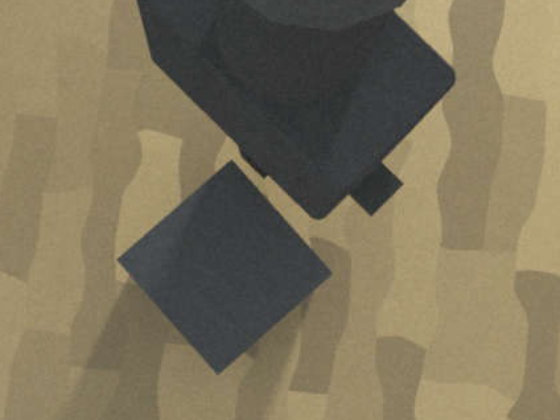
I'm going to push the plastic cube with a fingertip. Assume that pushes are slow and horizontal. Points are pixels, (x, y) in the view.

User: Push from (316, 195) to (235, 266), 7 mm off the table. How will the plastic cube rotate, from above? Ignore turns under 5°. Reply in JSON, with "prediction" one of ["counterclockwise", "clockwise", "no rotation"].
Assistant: {"prediction": "no rotation"}
